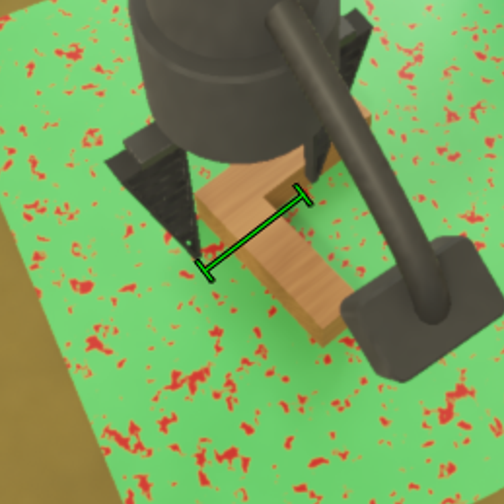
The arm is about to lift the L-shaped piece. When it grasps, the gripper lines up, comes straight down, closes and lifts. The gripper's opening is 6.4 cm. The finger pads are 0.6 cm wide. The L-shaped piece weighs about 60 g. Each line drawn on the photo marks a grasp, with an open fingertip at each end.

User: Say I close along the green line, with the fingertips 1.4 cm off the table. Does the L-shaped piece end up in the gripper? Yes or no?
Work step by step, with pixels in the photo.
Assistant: Open fingertips: [204, 270] and [303, 194]
Way in: clear.
The fingers overlap it by 1.1 cm from their tips.
Width at the pads: 2.3 cm
Once gripped, the pads press on it head-on.
Weight: about 60 g
Center of mass: [288, 208], 2.1 cm horizontally from the middle of where it's gripped
The pads can hold that.
Answer: Yes
